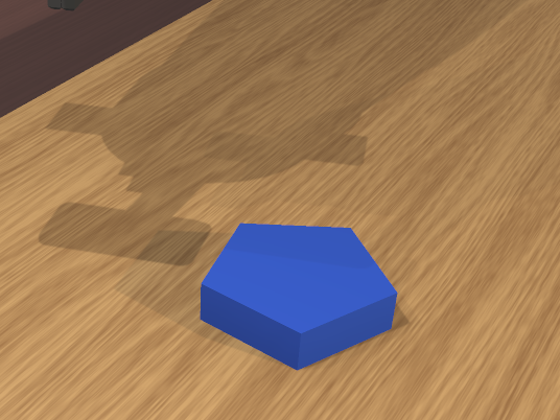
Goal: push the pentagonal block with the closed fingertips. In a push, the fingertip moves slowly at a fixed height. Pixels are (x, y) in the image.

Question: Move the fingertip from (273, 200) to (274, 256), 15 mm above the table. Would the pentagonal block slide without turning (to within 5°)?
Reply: No.
